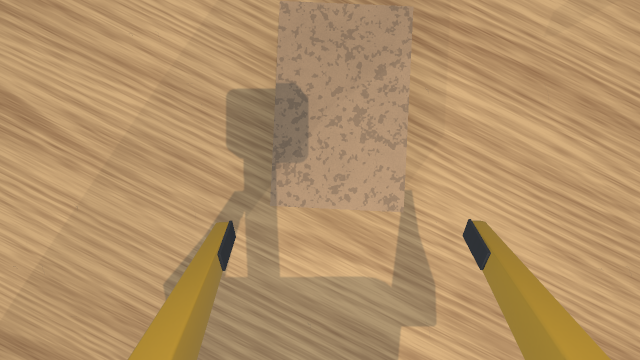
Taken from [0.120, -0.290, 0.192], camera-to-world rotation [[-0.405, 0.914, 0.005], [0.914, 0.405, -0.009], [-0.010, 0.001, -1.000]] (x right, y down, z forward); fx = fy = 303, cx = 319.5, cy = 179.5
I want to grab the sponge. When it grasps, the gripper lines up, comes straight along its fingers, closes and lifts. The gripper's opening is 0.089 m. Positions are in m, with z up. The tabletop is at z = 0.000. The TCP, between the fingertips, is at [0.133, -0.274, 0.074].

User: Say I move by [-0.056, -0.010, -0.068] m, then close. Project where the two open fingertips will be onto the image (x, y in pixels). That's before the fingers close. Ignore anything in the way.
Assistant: [288, 120] and [434, 119]

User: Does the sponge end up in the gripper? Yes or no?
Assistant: No

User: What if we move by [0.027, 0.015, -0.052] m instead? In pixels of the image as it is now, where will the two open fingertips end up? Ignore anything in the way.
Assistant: [266, 269] and [426, 268]

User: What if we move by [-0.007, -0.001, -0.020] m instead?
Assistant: [251, 206] and [448, 205]

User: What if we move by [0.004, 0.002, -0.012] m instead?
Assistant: [242, 233] and [452, 232]

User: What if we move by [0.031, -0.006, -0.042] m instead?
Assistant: [223, 265] and [393, 264]

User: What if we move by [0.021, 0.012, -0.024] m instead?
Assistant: [253, 272] and [445, 272]

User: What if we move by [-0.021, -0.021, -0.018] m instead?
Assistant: [221, 158] and [421, 157]
